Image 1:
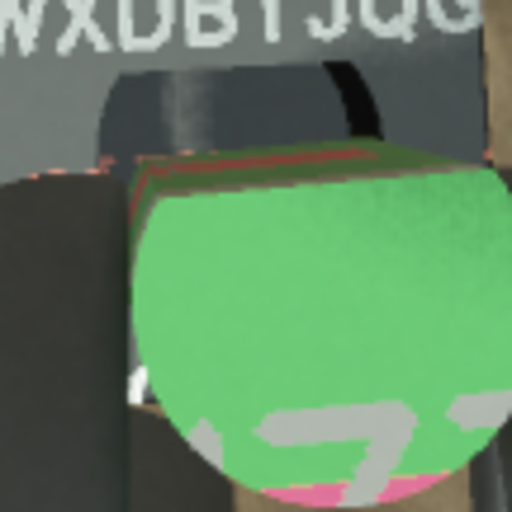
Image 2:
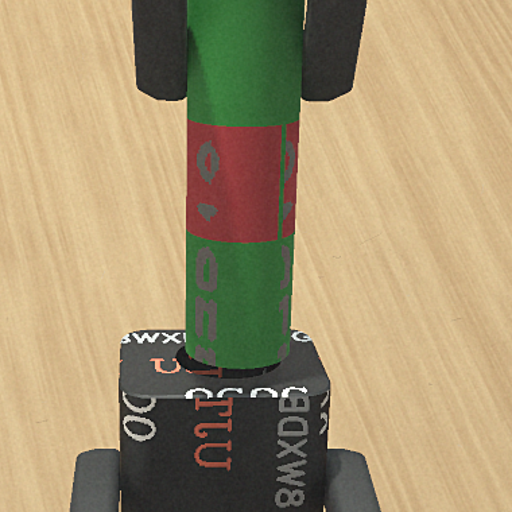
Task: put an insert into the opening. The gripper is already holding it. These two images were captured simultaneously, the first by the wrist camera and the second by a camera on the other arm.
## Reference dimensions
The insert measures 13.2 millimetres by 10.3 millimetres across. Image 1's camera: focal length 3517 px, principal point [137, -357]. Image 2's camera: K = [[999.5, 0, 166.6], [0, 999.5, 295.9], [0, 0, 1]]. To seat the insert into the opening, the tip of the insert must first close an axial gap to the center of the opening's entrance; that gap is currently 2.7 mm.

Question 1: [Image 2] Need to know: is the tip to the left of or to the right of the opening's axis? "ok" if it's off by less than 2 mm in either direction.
ok
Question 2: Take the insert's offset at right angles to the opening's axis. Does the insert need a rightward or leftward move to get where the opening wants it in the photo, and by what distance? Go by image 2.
Leftward, 1.1 mm
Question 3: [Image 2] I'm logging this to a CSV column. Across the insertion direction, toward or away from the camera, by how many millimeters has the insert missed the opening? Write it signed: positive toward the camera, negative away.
3.4
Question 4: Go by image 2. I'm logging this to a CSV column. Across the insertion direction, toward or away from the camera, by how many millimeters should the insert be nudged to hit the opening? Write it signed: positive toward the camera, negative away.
-3.4
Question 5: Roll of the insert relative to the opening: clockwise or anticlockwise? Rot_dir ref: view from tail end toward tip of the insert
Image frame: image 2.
anticlockwise
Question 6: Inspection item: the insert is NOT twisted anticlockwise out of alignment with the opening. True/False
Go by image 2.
False
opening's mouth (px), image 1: [240, 151]
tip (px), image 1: [263, 227]
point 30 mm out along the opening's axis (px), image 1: [269, 169]
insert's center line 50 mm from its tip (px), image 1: [331, 294]
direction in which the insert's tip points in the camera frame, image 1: [-0.01, 0.12, 0.99]
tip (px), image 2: [237, 347]
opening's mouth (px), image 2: [228, 357]
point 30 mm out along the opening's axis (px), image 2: [233, 127]
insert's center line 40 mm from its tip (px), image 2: [245, 20]
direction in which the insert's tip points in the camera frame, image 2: [0.00, 0.94, 0.33]
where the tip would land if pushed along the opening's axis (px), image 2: [236, 367]
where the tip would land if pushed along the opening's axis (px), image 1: [260, 224]
